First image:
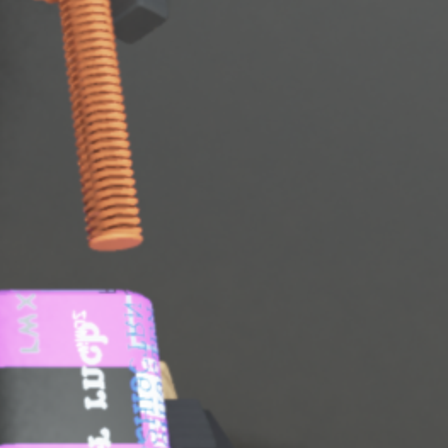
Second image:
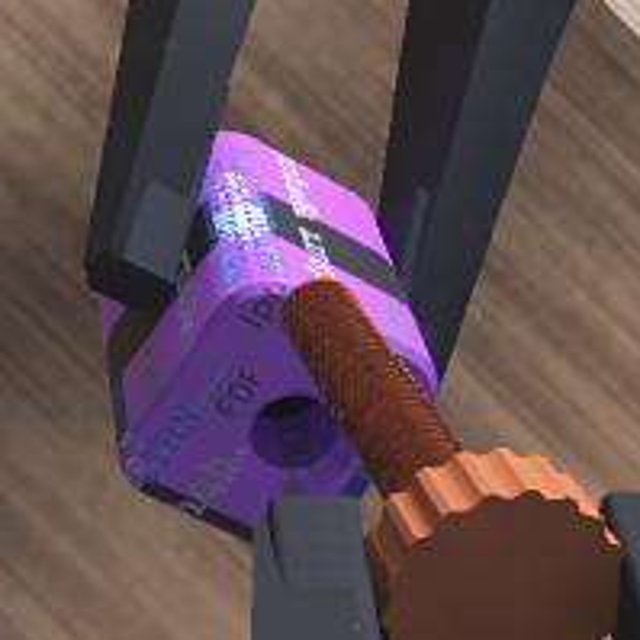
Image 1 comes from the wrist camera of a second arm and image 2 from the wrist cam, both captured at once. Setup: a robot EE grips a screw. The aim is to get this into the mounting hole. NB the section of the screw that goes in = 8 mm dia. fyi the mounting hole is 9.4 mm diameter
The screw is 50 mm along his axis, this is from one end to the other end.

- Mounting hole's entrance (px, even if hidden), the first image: (34, 321)
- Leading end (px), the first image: (115, 244)
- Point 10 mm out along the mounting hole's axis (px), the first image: (30, 261)
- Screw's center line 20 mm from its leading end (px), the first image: (98, 116)
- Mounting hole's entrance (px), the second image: (296, 442)
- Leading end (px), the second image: (318, 310)
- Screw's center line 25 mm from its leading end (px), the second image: (398, 435)
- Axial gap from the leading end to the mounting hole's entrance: 6.1 mm
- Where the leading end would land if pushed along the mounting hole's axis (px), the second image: (308, 279)
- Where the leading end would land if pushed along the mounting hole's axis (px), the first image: (120, 283)
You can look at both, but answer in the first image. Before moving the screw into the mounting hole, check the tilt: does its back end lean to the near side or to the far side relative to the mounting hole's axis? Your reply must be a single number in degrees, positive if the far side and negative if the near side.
-8
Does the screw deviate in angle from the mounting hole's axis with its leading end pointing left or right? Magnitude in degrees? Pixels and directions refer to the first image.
1 deg right
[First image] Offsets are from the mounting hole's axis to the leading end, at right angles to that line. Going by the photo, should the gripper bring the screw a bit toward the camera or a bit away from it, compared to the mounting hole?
A bit away from the camera, 14.7 mm.
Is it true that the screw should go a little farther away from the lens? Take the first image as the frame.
Yes
